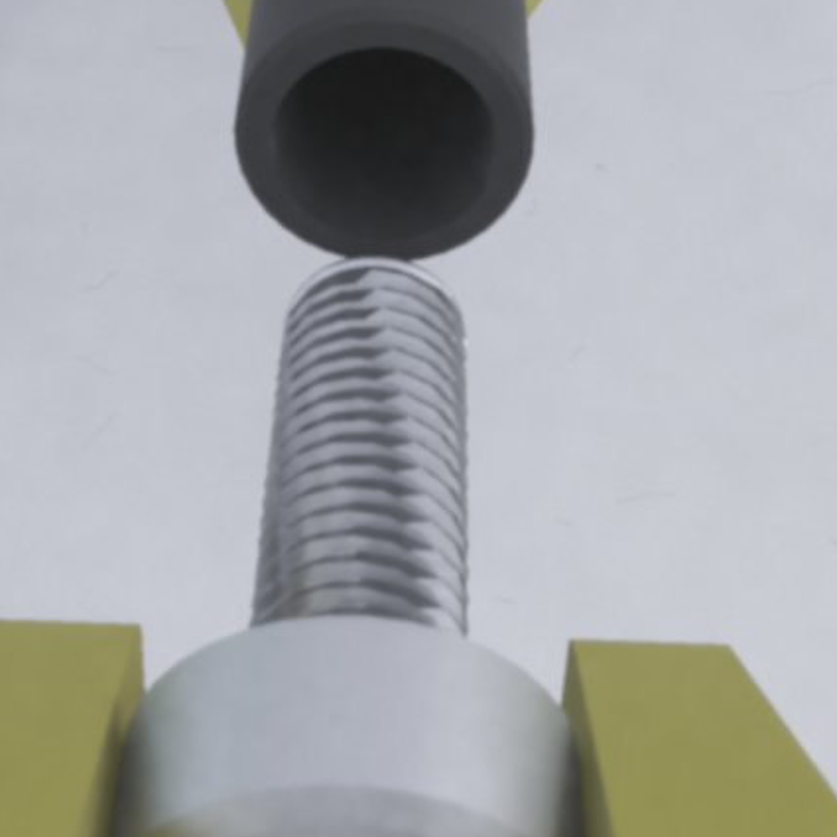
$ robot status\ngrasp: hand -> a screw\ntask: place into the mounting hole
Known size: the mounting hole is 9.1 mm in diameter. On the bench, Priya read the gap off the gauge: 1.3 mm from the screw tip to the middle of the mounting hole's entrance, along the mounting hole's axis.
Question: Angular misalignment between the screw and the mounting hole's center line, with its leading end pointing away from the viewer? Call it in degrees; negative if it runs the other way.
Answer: 2
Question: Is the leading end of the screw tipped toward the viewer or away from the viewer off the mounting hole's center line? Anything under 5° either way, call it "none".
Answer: none
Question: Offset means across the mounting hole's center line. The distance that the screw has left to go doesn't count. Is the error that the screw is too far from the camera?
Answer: Yes
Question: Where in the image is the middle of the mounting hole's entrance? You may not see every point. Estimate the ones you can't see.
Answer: (384, 147)
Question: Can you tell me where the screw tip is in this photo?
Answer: (375, 326)
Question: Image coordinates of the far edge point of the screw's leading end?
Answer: (372, 394)
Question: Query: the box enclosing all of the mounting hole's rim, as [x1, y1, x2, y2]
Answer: [271, 47, 497, 239]
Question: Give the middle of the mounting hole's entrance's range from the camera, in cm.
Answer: 7.4 cm
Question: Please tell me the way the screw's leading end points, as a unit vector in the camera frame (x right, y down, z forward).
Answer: [0.01, -0.69, 0.72]
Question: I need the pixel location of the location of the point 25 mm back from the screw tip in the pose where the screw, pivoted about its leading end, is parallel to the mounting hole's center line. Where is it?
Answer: (356, 801)
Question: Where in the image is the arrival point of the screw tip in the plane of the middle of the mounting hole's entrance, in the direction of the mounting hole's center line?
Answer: (375, 307)
